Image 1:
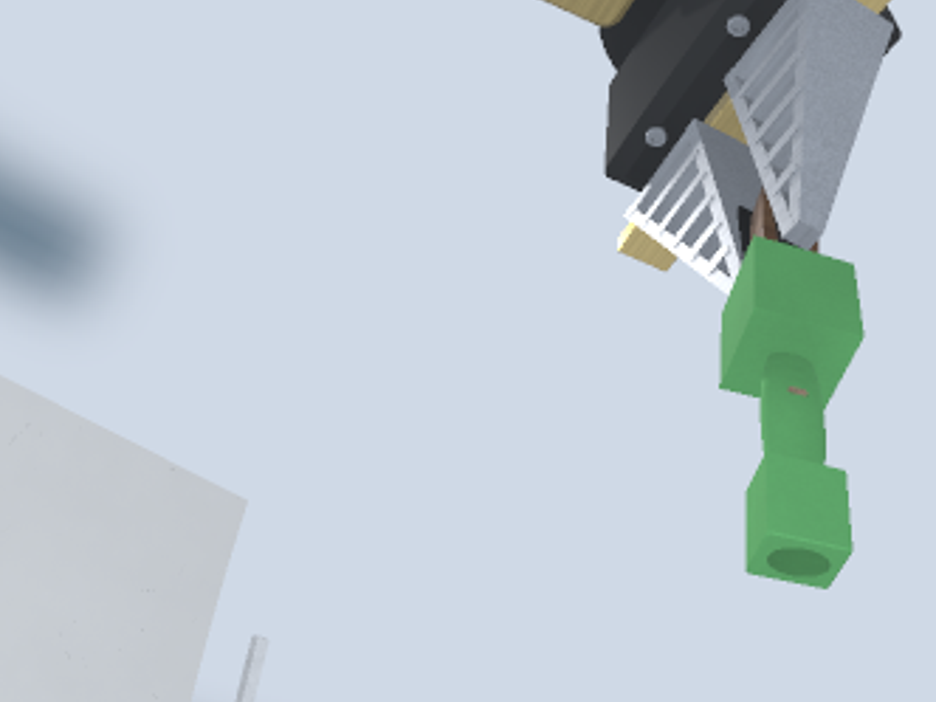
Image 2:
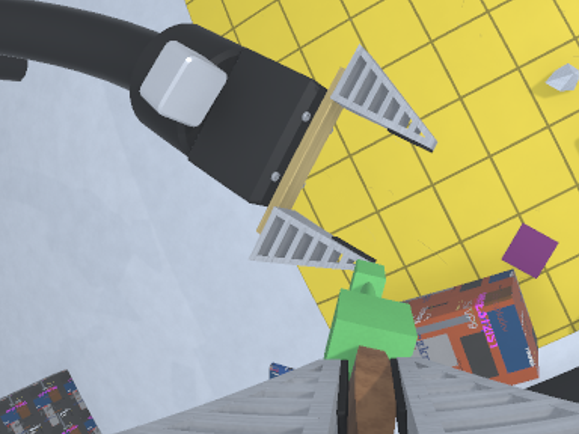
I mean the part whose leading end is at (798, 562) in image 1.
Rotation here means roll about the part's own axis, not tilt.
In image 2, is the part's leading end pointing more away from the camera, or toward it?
away
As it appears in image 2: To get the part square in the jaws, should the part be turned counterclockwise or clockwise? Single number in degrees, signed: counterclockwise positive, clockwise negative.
16
